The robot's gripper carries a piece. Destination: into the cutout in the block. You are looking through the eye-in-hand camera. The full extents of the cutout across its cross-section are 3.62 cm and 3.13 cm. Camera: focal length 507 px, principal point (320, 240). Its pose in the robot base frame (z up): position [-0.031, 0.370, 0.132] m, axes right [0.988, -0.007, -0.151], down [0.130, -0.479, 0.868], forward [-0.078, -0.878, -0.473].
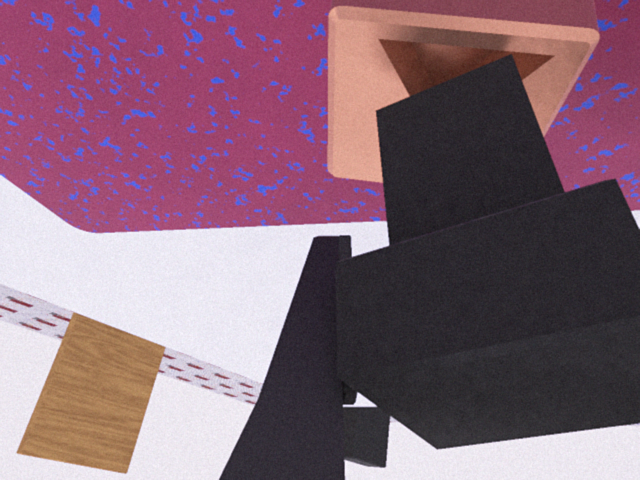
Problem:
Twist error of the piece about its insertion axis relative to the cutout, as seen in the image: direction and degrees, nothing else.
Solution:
counterclockwise 29°
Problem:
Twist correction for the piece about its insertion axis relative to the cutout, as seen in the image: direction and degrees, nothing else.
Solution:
clockwise 29°
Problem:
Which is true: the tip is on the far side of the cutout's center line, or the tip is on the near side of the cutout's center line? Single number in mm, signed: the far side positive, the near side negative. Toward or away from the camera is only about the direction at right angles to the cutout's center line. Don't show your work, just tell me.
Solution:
3
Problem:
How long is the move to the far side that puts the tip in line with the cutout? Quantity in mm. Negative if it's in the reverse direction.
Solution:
-3
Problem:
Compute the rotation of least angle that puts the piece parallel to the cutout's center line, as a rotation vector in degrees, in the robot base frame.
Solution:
[8, -9, 0]
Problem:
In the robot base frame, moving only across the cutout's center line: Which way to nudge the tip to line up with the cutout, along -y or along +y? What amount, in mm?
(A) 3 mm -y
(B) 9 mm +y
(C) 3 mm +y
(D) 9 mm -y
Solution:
C
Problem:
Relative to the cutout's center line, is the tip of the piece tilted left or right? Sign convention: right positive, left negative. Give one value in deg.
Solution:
-10
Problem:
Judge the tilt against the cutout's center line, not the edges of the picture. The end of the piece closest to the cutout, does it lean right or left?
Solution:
It leans left.
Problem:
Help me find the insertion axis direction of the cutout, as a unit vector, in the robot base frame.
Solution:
[0.00, 0.00, -1.00]
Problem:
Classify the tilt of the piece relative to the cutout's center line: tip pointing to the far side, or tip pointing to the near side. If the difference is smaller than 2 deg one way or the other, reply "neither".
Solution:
far side
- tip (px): (451, 110)
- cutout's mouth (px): (454, 84)
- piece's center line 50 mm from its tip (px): (497, 306)
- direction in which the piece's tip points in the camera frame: [0.00, -0.80, 0.59]
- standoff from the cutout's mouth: 5 mm
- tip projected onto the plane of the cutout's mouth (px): (452, 94)
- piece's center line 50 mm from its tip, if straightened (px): (443, 319)
